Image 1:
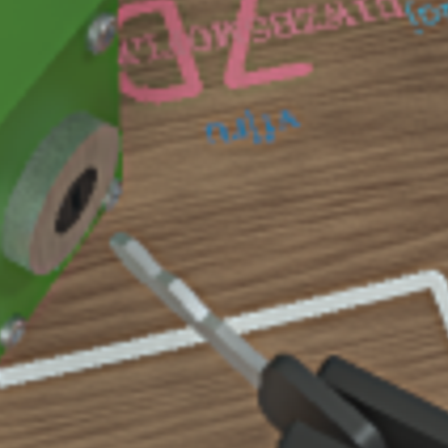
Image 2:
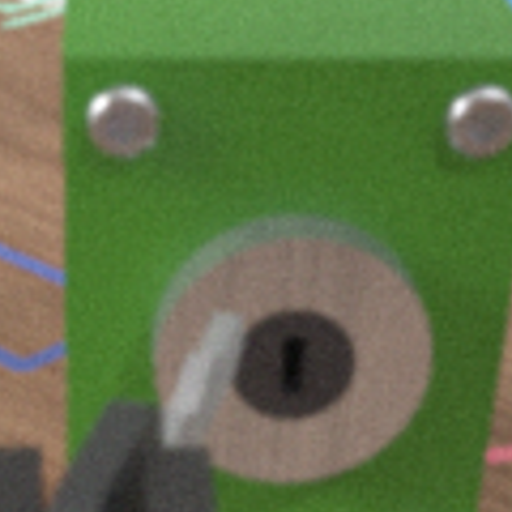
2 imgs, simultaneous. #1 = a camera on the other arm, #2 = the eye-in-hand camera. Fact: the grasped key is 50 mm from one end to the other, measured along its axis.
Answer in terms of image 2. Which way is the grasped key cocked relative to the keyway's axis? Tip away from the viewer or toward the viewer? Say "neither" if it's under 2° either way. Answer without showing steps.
away
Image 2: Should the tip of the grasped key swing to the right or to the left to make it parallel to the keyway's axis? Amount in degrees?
left, 15.0°
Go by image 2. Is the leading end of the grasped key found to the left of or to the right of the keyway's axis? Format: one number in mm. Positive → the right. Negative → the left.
-4.7
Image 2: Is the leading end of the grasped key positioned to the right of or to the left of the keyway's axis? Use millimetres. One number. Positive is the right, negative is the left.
-4.7
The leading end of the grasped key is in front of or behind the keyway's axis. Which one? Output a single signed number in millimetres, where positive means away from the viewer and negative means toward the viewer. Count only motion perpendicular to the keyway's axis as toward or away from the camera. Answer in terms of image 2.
-11.9
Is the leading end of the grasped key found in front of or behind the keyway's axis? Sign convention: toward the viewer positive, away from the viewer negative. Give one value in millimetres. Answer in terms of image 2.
11.9
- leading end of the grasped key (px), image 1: (115, 238)
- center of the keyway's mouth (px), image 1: (76, 200)
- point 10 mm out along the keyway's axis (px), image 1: (130, 229)
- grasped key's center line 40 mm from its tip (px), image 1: (318, 425)
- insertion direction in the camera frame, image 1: [-0.88, -0.45, 0.19]
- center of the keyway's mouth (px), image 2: (292, 365)
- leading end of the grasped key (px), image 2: (231, 325)
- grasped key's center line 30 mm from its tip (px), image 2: (143, 500)
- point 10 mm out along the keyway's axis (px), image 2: (304, 419)
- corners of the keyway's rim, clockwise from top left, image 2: (283, 336), (307, 336), (302, 395), (278, 395)
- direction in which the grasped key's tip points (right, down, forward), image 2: [0.28, -0.50, 0.82]
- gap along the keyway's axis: 12.1 mm
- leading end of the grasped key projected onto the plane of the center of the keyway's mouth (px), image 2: (222, 264)
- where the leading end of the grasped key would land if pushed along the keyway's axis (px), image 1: (45, 200)
